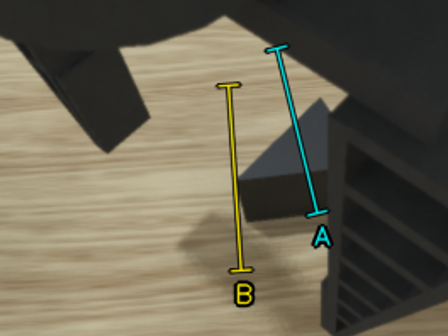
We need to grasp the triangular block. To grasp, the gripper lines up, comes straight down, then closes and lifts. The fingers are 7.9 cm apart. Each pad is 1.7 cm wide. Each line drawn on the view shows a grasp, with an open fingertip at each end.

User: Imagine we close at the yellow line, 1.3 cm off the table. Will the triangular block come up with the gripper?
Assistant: Yes
